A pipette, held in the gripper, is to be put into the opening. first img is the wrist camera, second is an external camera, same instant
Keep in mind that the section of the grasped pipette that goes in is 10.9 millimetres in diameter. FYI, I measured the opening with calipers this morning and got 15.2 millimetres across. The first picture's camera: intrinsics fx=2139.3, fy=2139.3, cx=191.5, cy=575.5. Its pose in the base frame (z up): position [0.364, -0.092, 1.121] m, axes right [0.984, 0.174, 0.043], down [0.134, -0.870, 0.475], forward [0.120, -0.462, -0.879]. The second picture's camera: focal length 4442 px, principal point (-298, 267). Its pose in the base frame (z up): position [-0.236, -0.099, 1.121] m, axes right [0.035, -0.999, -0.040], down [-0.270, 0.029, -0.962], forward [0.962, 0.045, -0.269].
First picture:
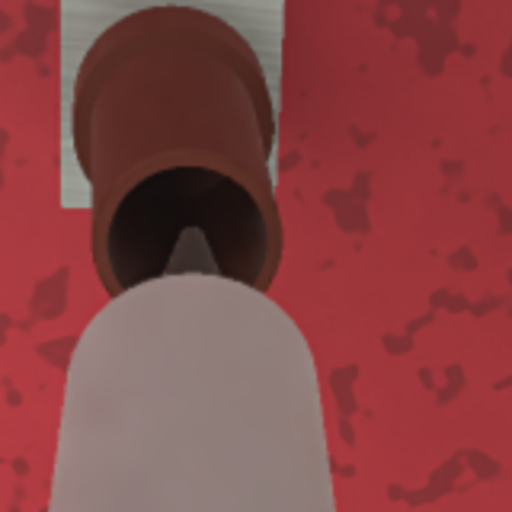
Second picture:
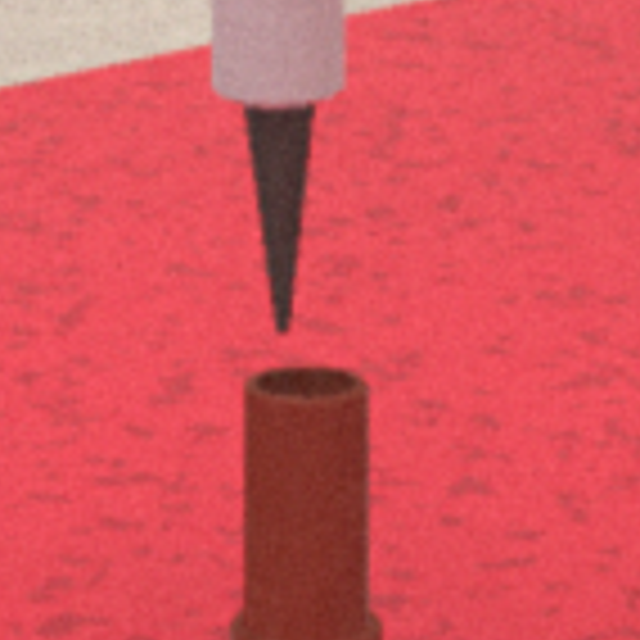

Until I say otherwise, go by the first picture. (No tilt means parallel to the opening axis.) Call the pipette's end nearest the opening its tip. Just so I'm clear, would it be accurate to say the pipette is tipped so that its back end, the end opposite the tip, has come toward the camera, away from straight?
Yes
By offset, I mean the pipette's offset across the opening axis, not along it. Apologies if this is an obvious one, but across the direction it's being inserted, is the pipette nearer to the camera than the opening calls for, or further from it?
nearer
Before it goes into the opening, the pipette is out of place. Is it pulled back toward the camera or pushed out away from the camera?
Pulled back
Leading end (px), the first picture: (192, 238)
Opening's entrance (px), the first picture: (187, 243)
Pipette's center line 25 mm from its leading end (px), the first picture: (192, 336)
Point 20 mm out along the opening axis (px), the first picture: (196, 322)
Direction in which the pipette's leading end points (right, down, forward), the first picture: [0.00, -0.46, 0.89]
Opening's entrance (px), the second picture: (305, 382)
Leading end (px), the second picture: (282, 331)
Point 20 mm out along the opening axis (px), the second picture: (305, 249)
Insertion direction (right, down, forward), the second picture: [0.04, 0.96, 0.27]
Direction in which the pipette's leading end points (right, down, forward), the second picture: [0.06, 0.95, 0.31]
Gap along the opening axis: 8.0 mm
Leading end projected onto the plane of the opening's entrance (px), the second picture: (282, 384)
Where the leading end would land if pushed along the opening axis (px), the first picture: (188, 209)
